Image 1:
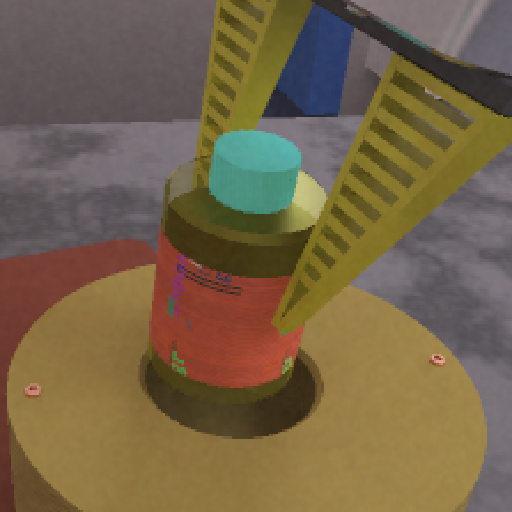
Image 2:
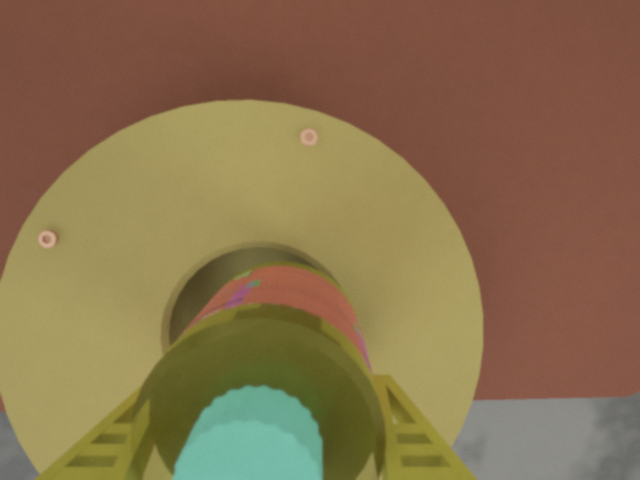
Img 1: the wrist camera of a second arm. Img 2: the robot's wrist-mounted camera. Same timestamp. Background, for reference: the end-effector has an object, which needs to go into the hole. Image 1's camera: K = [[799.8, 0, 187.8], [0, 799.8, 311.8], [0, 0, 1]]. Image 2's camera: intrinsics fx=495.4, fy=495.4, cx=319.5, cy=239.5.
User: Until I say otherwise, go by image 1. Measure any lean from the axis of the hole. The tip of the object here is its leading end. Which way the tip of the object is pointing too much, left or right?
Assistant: It points too much to the left.
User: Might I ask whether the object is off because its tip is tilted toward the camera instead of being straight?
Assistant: No
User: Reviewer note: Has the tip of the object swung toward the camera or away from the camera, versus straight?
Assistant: The tip has swung 4.5° away from the camera.
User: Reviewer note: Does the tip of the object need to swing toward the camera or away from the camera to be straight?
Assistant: The tip needs to swing 4.5° toward the camera.
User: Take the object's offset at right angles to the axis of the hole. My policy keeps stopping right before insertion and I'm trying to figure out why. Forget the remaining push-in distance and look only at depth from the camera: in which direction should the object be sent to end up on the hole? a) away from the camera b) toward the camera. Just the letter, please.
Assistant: b
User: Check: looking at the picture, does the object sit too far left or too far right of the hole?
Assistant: Too far left
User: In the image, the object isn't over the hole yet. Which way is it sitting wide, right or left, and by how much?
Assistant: Left, 4.1 mm
